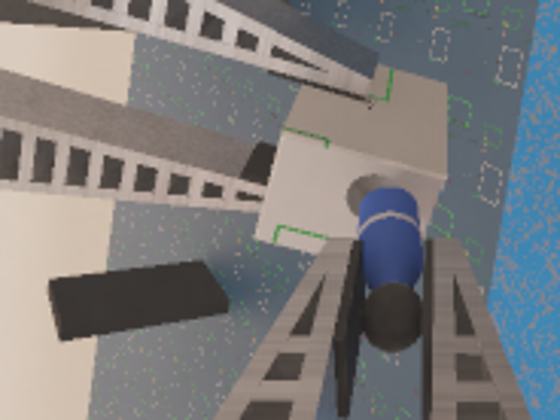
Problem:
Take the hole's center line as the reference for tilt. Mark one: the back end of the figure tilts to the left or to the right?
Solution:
right

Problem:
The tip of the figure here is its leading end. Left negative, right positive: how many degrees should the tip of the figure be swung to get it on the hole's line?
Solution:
6°

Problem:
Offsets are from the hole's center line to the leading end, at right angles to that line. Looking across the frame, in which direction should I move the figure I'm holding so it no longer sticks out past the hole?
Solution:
To the left.

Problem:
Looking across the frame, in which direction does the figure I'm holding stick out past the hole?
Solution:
To the right.

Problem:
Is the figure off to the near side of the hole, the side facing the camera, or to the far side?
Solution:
near

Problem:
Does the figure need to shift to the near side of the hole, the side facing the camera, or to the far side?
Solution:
far

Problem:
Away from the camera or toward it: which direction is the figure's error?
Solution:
Toward the camera.
